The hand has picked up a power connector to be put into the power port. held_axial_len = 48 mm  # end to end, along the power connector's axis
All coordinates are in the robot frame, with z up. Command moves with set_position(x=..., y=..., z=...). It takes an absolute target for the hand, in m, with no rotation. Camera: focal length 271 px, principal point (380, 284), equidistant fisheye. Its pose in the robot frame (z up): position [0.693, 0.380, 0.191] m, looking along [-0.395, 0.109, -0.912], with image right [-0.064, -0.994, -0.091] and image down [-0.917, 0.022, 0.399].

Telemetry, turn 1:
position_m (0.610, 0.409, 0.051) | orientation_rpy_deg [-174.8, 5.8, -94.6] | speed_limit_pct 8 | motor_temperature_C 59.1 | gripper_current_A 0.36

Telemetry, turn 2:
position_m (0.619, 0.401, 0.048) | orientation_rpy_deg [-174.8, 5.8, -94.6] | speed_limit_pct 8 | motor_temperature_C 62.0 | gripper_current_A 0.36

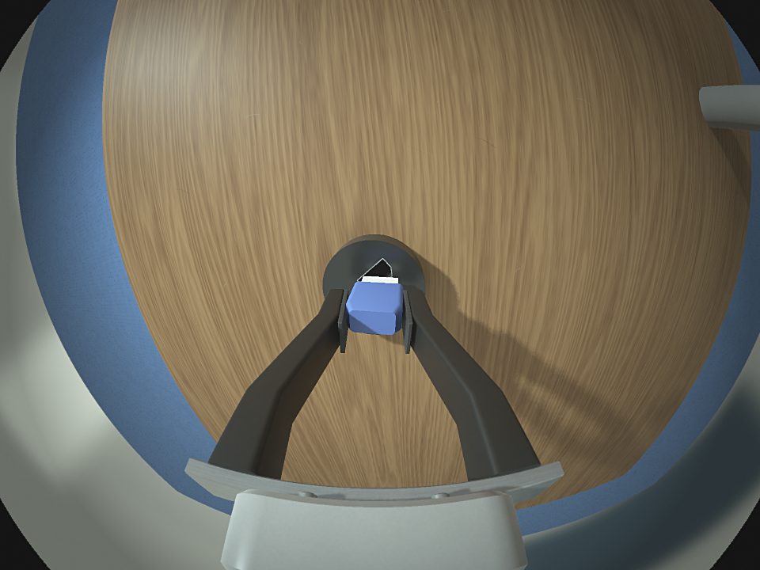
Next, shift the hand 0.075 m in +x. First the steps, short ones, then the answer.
Now at (0.619, 0.401, 0.048)
Move by (0.075, 0.000, 0.000)
x: 0.619 + 0.075 = 0.694
y: 0.401 + 0.000 = 0.401
z: 0.048 + 0.000 = 0.048
Answer: set_position(x=0.694, y=0.401, z=0.048)
